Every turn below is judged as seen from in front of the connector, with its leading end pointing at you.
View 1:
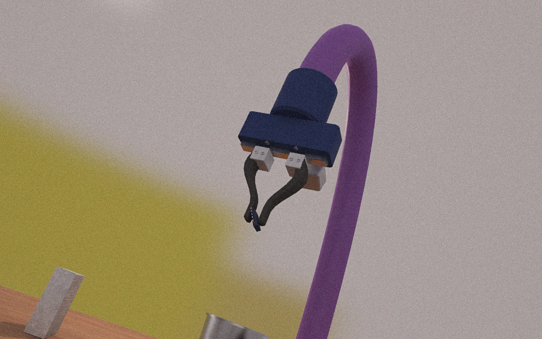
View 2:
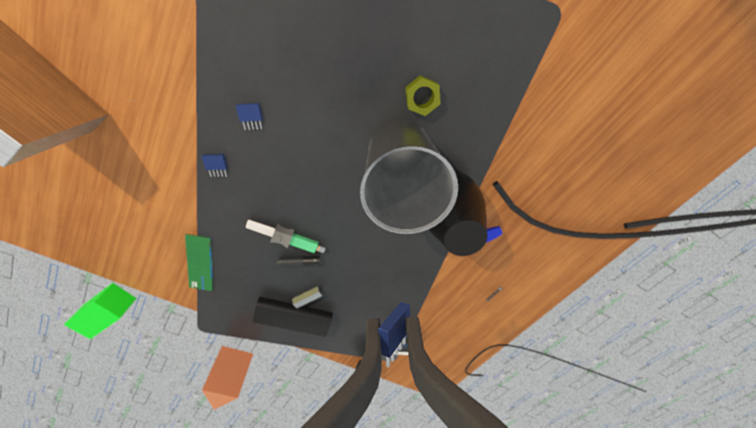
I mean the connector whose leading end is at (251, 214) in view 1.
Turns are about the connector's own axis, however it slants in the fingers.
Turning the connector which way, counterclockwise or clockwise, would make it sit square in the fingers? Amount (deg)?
clockwise, 32°
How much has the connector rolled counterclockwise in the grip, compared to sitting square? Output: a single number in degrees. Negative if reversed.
32
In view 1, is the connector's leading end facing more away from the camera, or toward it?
toward
